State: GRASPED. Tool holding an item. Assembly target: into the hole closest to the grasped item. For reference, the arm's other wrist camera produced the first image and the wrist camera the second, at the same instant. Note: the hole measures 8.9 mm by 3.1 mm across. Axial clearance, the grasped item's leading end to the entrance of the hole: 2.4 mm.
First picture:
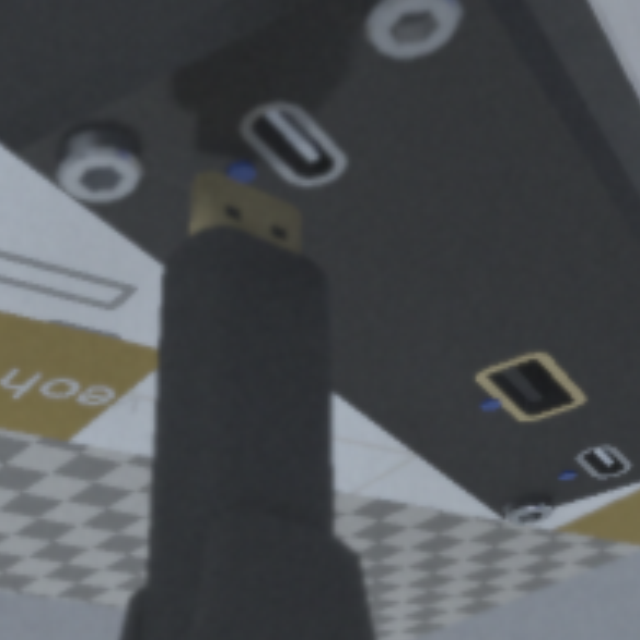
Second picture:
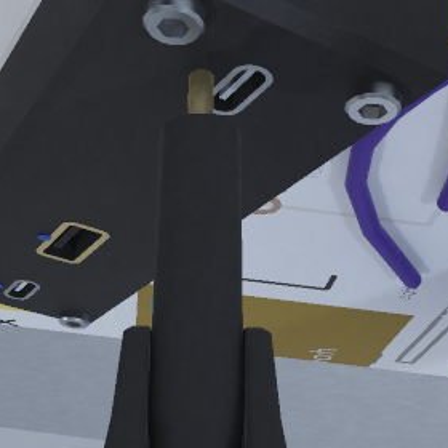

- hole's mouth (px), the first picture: x=294, y=145
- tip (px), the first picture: x=247, y=197
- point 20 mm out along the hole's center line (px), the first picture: x=333, y=406
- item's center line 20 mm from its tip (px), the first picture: x=243, y=434
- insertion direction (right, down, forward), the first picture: [-0.11, -0.95, 0.30]
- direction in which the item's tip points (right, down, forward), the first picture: [0.01, -0.88, 0.47]
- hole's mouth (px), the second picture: x=236, y=90
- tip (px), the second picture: x=200, y=97
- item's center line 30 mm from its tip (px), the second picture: x=197, y=351
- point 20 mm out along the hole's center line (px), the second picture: x=219, y=265
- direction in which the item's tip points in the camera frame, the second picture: [0.01, -0.88, 0.47]
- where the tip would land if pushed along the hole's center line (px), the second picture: x=203, y=77
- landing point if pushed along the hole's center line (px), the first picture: x=243, y=168
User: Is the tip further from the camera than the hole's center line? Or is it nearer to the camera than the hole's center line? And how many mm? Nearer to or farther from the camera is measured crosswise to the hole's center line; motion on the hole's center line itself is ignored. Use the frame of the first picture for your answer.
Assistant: further, 2 mm
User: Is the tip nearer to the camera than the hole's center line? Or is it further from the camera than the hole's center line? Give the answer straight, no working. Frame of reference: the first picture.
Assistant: further
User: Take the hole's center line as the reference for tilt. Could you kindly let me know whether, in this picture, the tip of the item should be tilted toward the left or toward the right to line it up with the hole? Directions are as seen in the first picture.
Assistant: The tip should be tilted toward the left.
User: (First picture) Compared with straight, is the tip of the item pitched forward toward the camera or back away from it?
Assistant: The tip is pitched back away from the camera.
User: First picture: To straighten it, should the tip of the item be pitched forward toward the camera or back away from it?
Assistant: The tip should be pitched forward toward the camera.
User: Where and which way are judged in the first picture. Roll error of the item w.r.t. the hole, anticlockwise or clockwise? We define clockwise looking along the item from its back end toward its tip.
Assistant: anticlockwise
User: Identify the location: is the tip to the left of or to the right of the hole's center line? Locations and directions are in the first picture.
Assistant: left
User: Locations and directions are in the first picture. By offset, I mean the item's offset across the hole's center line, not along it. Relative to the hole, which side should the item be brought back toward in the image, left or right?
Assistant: Right
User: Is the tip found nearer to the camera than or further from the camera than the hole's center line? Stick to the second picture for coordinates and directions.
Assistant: nearer
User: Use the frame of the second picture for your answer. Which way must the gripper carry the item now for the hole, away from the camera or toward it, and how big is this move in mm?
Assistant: Away from the camera, 2 mm.
